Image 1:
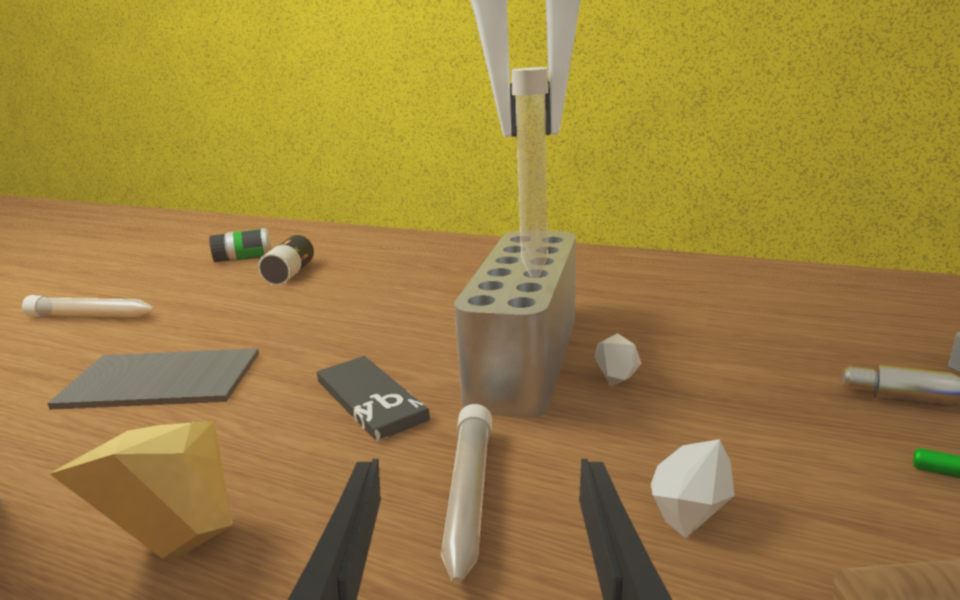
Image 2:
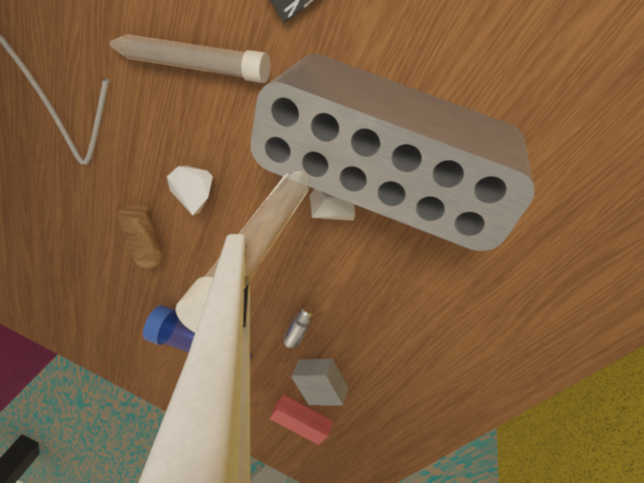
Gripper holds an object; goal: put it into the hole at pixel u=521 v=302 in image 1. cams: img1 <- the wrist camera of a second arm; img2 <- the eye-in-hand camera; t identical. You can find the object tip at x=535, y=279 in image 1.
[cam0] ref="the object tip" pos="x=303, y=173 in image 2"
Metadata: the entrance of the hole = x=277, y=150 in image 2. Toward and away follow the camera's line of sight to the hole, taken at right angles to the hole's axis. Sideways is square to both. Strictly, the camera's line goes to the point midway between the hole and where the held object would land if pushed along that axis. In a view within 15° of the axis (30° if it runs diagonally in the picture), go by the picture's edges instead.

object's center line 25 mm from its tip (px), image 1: x=533, y=230
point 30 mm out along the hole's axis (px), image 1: x=519, y=242
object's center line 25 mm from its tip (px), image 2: x=284, y=199
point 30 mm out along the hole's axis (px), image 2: x=252, y=178
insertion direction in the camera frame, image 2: [0.28, -0.58, 0.76]
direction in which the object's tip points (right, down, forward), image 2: [0.28, -0.58, 0.77]
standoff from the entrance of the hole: 5.8 mm
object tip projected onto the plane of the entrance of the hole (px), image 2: x=307, y=168
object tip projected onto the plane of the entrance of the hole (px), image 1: x=535, y=290
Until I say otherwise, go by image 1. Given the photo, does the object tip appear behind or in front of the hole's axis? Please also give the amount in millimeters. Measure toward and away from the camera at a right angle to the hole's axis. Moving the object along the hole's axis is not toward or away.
behind, 15.4 mm
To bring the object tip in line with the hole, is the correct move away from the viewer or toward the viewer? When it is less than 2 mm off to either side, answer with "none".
toward
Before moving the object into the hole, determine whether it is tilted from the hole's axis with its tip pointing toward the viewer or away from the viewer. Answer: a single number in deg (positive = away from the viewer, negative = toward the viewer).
0
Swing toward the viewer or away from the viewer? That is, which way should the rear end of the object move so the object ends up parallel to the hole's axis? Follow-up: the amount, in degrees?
0°
